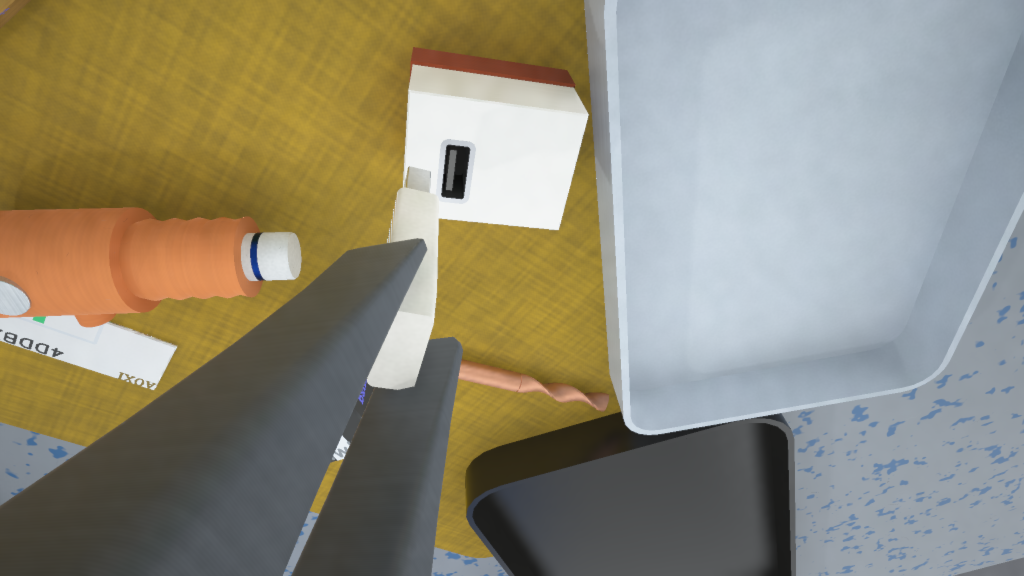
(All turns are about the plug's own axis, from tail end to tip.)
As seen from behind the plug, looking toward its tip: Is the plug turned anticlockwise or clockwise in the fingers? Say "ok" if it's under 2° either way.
clockwise
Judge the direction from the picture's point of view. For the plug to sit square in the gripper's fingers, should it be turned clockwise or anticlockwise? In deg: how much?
anticlockwise, 30.1°
